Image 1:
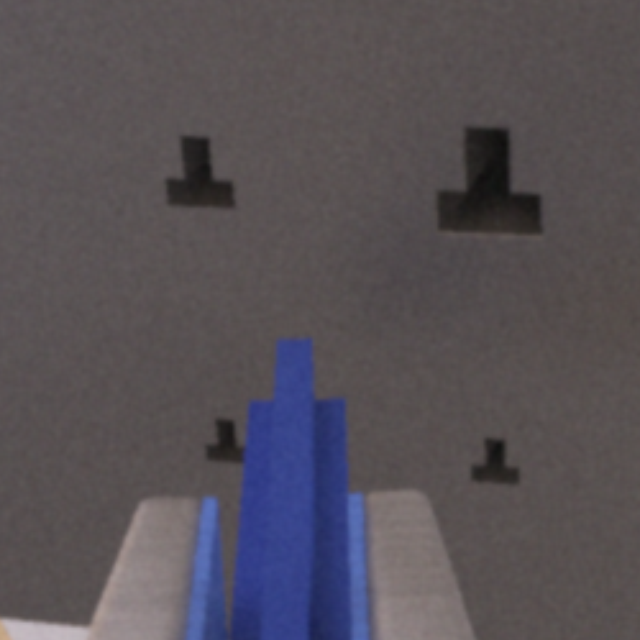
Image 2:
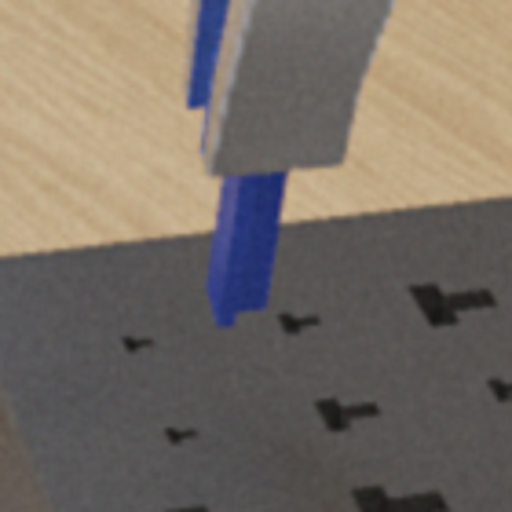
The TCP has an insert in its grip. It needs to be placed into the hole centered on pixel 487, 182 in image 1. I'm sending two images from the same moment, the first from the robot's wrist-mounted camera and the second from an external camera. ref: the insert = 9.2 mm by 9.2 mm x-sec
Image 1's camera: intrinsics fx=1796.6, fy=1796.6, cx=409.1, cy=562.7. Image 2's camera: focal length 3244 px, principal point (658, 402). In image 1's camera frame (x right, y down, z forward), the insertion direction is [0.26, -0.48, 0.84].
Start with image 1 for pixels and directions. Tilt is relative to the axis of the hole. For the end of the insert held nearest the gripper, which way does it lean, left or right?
right

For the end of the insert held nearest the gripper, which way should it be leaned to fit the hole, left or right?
left

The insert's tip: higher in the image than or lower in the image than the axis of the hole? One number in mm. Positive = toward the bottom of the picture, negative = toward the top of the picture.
+17

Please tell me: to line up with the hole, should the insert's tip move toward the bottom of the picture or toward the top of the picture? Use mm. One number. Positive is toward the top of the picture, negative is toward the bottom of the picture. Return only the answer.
+17
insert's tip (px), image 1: (296, 382)
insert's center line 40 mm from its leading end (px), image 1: (290, 591)
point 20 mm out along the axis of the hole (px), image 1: (435, 253)
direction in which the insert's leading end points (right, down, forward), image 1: [-0.04, -0.49, 0.87]
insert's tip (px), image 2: (237, 306)
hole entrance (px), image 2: (350, 411)
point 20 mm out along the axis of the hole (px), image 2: (354, 313)
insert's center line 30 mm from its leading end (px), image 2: (256, 188)
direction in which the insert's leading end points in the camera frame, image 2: [-0.20, 0.63, 0.75]
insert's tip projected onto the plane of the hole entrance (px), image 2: (236, 374)
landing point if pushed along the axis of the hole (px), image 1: (339, 327)

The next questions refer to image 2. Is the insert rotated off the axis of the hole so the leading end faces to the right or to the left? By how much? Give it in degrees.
left, 5.3°

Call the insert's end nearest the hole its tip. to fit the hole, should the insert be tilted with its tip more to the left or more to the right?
right
